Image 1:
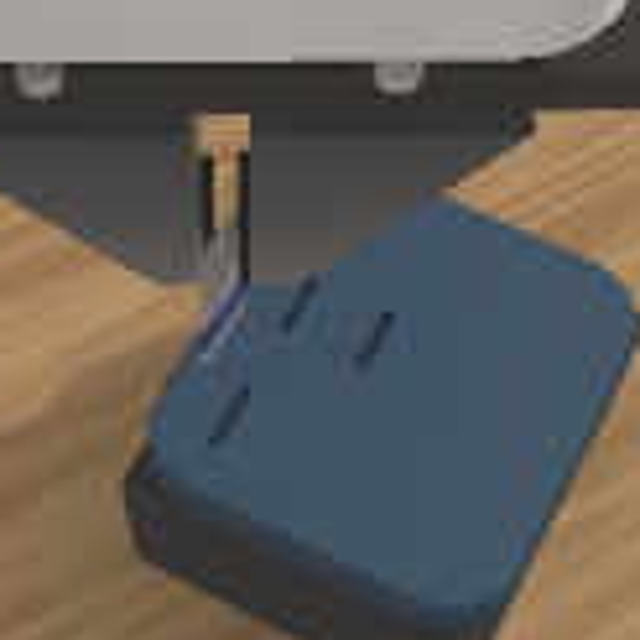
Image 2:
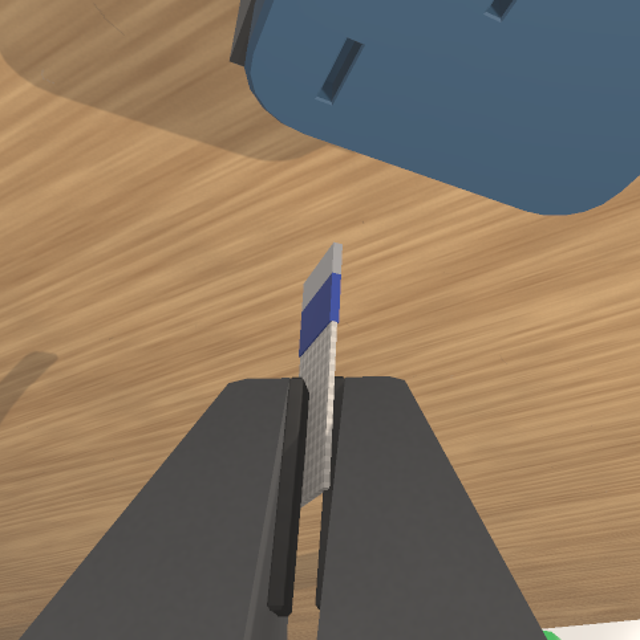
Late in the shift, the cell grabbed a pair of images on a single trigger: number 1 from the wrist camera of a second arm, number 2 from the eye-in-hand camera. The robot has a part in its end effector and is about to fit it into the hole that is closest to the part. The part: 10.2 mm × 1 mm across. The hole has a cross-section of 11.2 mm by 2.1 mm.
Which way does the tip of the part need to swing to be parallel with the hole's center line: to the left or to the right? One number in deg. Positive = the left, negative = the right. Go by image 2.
-1.2
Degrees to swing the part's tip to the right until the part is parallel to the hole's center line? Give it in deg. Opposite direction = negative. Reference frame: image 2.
1.2
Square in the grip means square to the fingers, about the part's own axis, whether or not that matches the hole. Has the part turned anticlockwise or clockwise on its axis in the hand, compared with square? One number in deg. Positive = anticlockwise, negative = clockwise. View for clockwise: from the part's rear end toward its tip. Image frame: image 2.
-29.3
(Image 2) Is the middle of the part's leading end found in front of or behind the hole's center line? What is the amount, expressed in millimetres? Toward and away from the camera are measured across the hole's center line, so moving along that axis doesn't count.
behind, 2.4 mm
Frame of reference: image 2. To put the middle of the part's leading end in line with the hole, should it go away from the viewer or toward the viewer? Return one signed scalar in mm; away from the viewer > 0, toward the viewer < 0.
-2.4
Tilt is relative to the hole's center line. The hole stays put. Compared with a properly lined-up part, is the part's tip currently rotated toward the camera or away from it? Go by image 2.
The tip is rotated 2.0° toward the camera.
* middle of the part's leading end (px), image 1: (222, 335)
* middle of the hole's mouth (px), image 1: (230, 415)
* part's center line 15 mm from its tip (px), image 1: (222, 282)
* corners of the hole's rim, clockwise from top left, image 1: (241, 384), (252, 390), (218, 446), (206, 440)
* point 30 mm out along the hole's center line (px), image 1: (226, 318)
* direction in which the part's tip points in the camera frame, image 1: [-0.01, 0.37, 0.93]
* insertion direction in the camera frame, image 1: [0.00, 0.41, 0.91]
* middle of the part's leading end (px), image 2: (322, 264)
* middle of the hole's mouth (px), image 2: (338, 72)
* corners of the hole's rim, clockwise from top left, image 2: (347, 39), (362, 45), (331, 103), (317, 98)
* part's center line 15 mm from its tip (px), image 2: (315, 381)
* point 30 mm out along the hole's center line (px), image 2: (323, 256)
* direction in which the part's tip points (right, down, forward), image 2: [-0.03, -0.89, 0.45]
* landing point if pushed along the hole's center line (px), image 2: (337, 86)
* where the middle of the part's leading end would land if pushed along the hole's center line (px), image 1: (226, 428)
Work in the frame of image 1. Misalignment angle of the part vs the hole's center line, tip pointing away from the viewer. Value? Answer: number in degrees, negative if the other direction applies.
2.2
